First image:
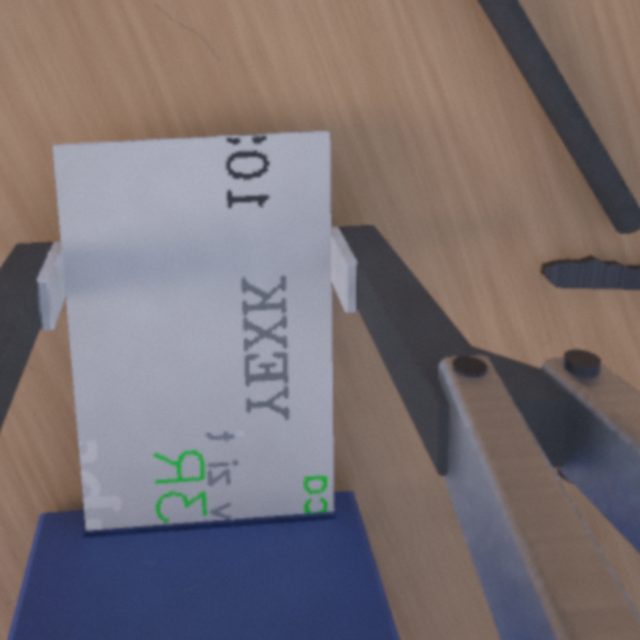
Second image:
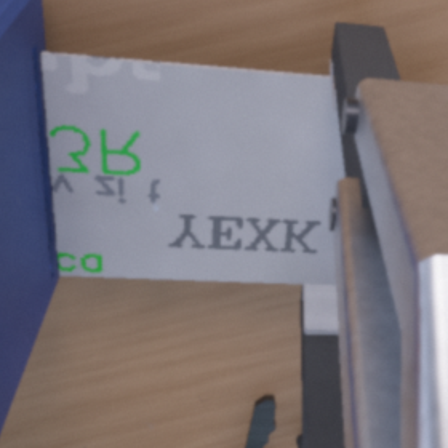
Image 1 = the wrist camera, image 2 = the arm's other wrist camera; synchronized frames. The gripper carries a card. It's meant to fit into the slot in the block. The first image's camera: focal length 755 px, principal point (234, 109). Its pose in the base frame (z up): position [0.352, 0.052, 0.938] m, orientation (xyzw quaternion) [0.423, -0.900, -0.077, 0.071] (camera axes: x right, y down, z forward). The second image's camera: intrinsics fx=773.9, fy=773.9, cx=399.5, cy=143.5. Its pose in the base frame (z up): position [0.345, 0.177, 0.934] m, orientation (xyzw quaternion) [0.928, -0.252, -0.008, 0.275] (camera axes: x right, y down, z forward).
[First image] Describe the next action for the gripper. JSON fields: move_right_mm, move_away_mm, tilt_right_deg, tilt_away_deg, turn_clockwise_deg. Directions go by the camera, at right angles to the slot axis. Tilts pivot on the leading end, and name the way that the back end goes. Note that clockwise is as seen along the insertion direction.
{"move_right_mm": -0.1, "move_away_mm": 0.2, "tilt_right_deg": 0, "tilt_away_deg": 0, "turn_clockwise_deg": 0}
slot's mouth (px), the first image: (210, 523)
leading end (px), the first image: (211, 519)
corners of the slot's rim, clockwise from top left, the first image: (88, 530), (330, 512), (332, 517), (87, 535)
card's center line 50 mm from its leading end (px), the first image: (200, 308)
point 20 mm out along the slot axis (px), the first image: (207, 442)
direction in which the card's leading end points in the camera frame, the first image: [0.04, 0.98, 0.20]
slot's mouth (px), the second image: (44, 171)
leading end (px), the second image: (51, 172)
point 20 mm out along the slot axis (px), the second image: (146, 177)
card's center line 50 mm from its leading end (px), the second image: (295, 187)
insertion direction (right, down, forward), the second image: [-0.98, -0.07, -0.19]
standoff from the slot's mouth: 1.3 mm
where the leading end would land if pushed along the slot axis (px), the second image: (44, 172)
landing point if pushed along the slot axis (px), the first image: (211, 524)
